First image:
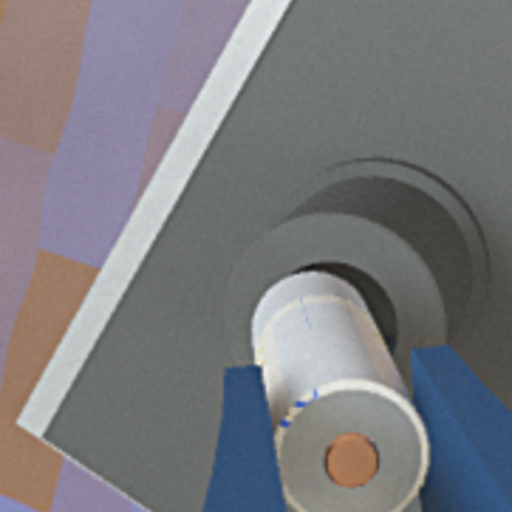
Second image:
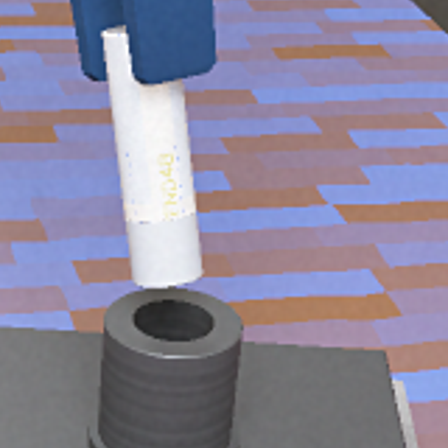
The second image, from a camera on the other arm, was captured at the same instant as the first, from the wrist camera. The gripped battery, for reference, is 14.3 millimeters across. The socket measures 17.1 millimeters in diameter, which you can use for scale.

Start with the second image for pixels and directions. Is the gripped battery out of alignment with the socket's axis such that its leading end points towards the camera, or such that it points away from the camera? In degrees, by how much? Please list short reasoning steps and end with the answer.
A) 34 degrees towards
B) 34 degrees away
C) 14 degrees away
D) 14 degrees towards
If it were straight, the gripped battery would be seen about 61° from end-on
It's seen about 75° from end-on
Its rear end leans 75 - 61 = 14° away from the camera, so its leading end points towards the camera
So: D
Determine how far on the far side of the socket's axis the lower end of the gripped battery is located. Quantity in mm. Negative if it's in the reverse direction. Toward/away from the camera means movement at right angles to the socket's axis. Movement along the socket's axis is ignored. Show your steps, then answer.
The second image: leading end at [167, 278], socket at [173, 320]
The first image: leading end at [311, 330], socket at [331, 327]
Let g be the gap along the axis, d the offset away from the second image's camera, and s the offset to the right in the second image
s ≈ -1.9 mm
In the second image it looks 8.3 mm out along the axis: 0.87 g + 0.5 d = 8.3
In the first image it looks -1.7 mm across the axis (right is positive): 1.0 d + 0.07 s = -1.7
Solving: g = 10.4 mm, d = -1.6 mm
So: -1.6
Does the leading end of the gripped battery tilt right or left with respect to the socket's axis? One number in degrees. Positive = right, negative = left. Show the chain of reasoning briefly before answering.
Leading end at [167, 278]
30 mm back along its center line: [150, 131]
If it were straight, that would be at [178, 140]
The difference has a component of 28.9 px left
At about 5.16 px/mm, that's 28.9 / 5.16 = 5.6 mm
Its rear end leans asin(5.6 / 30) = 11° that way, so its leading end points right
So: 11
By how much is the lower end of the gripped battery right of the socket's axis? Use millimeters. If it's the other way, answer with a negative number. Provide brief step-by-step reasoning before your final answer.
Leading end at [167, 278], socket at [173, 320]
Gap along the axis ≈ 10.5 mm
Pushed straight in, it lands at [164, 323]
Its miss has a component of 9.2 px left
Scale that way ≈ 4.83 px/mm
Offset = 9.2 / 4.83 = 1.9 mm
So: -1.9
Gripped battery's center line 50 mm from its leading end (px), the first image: [350, 458]
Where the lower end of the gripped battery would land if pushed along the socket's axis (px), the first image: [329, 308]
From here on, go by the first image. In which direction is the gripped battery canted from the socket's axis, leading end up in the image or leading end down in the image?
Down
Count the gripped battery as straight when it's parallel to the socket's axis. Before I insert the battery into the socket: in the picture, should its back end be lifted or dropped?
Dropped
